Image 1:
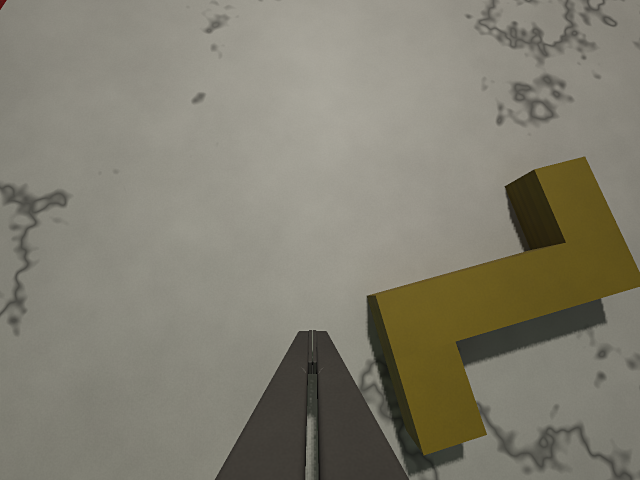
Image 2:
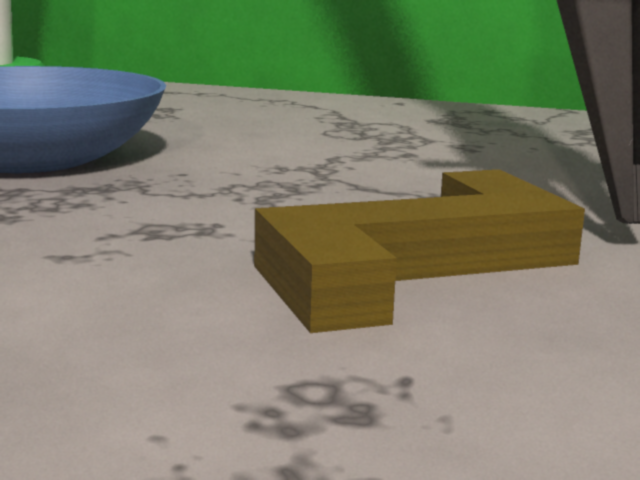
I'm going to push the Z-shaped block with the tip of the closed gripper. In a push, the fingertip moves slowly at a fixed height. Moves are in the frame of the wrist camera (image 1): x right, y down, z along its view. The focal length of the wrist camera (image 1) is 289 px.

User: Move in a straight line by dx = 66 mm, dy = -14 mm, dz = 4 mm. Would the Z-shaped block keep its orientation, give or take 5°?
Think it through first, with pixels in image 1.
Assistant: The push goes from (312, 335) to (449, 303).
In image 1, it goes mostly right.
The center of mass is at (497, 290).
The push's line passes through the center of mass.
Pushing right, through the center of mass, slides it with almost no turn.
Answer: Yes
